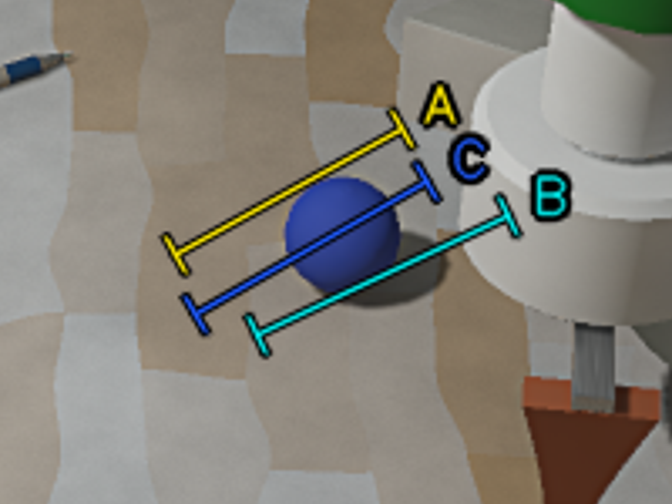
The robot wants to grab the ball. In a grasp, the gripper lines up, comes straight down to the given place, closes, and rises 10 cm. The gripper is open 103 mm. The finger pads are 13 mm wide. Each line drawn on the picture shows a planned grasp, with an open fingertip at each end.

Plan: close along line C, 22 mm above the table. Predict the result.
It's held firmly, and lifts cleanly.
